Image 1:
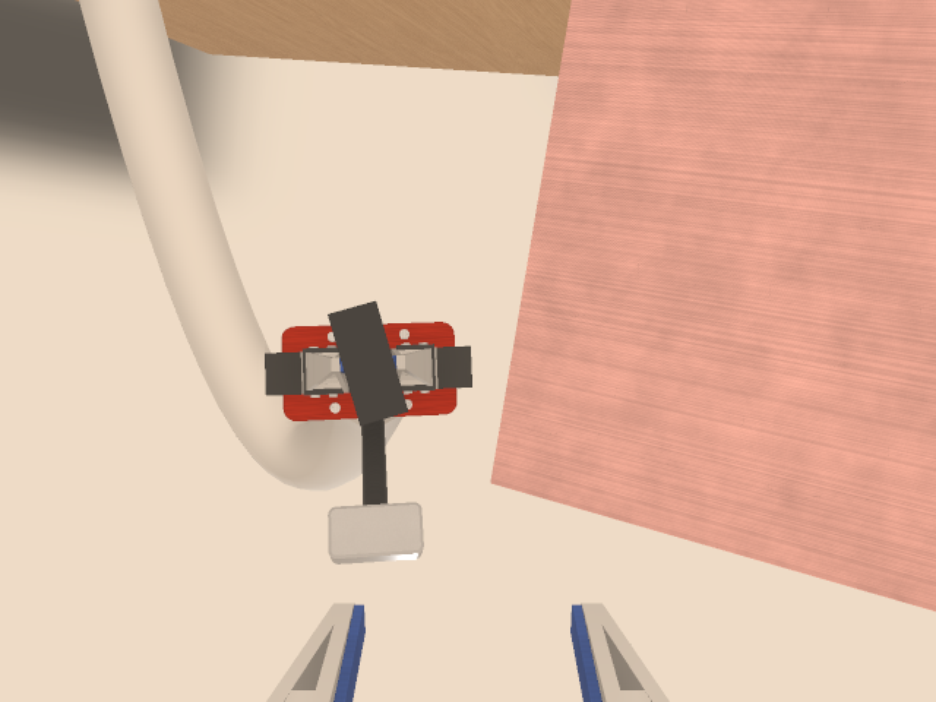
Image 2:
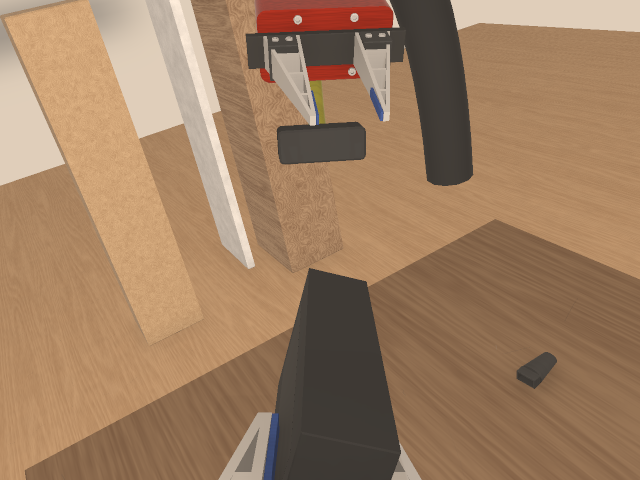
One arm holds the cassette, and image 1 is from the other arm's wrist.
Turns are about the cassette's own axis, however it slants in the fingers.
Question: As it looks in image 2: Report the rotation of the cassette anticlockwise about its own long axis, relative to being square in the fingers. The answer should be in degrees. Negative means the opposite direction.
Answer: -14
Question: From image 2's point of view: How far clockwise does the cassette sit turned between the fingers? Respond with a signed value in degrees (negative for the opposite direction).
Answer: 14
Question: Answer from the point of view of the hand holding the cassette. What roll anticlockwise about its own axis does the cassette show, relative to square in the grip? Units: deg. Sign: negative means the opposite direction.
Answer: -14
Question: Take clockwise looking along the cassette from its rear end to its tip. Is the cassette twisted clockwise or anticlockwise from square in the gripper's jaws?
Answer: clockwise
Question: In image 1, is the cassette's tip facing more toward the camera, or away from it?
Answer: toward
